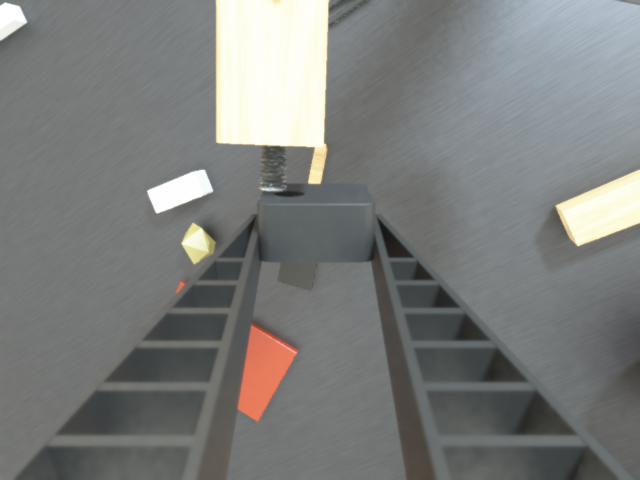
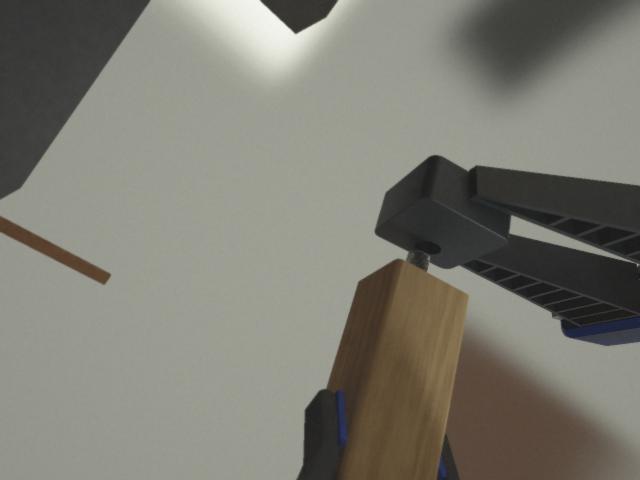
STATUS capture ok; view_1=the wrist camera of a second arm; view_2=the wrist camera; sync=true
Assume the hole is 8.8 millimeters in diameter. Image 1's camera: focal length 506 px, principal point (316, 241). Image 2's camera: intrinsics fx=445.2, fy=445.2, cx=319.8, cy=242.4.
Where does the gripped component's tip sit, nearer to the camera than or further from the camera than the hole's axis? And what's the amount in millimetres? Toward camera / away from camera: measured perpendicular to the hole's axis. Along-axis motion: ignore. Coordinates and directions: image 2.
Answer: 4.2 mm further

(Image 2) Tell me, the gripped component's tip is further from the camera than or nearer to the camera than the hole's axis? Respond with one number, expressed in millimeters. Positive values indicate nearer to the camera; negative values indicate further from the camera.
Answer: -4.2

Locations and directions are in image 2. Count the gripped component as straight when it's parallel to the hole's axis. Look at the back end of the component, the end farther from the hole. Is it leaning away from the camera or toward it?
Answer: Toward it

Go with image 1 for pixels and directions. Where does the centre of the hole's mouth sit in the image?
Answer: (289, 193)

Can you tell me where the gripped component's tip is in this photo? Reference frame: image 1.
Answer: (272, 189)

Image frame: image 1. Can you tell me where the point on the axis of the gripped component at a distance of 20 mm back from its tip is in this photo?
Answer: (274, 117)

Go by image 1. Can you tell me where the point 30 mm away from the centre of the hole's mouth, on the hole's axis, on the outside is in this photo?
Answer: (287, 84)

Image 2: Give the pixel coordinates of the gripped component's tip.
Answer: (419, 255)

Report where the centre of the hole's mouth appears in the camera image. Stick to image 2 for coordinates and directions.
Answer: (427, 247)

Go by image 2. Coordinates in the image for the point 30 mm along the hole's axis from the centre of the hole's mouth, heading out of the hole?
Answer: (409, 331)

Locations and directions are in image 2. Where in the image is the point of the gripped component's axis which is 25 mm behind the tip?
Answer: (402, 321)

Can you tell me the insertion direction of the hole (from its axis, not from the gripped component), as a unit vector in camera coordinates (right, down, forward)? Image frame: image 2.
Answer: [0.29, -0.85, 0.44]

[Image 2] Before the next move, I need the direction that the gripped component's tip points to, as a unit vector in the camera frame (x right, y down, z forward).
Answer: [0.31, -0.82, 0.48]

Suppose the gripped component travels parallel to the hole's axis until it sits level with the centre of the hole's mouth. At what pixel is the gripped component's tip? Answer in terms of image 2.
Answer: (419, 252)

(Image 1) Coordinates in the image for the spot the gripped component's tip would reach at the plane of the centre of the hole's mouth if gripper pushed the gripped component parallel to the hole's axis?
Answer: (272, 193)
